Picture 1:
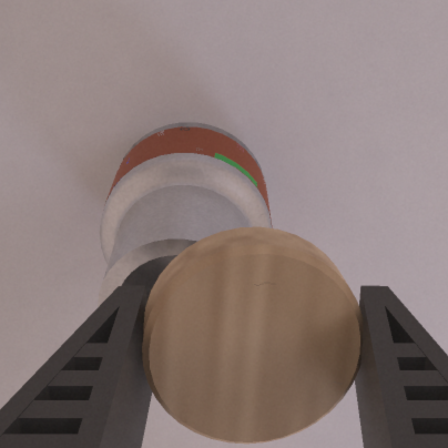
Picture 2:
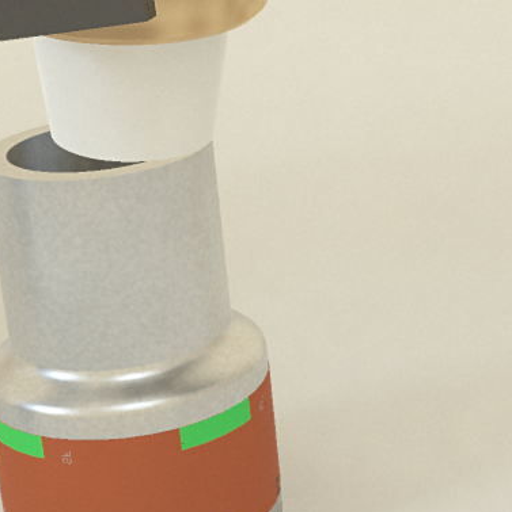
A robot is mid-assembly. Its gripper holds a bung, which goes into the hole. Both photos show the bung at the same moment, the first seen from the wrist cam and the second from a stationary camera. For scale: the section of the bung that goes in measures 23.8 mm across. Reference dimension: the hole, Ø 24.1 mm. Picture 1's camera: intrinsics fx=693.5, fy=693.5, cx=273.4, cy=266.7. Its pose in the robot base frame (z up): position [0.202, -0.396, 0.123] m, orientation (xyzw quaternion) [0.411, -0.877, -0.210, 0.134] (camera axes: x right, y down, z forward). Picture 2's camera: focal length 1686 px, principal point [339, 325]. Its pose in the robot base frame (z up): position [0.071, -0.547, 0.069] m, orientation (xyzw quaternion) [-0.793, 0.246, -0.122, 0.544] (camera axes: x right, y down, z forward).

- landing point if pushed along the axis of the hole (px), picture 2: [138, 169]
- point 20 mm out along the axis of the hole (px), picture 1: [172, 374]

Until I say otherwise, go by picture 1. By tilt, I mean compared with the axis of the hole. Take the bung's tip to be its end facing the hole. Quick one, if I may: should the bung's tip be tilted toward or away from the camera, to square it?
Toward
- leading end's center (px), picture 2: [133, 130]
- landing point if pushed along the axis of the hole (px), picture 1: [238, 269]
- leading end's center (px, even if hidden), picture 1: [238, 283]
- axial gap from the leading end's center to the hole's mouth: 5 mm

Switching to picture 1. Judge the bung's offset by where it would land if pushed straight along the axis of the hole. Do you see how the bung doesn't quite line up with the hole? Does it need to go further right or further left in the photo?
It needs to go further left.

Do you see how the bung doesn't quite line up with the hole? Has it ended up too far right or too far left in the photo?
It's ended up too far right.
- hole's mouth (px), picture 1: [179, 310]
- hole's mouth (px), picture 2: [96, 145]
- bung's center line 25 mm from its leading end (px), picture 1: [256, 349]
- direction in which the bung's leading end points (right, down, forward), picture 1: [-0.15, -0.37, 0.92]

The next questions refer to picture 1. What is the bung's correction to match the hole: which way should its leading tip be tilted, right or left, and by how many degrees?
Right, 4.4 degrees

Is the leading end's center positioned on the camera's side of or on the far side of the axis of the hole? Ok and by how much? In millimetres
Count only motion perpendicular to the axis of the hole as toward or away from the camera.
camera's side, 9 mm

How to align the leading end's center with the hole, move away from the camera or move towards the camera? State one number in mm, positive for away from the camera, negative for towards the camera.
9

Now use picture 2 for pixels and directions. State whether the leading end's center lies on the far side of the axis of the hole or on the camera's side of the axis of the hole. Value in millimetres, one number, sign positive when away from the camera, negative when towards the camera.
-14

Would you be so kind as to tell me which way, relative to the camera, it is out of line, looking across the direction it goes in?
Toward the camera
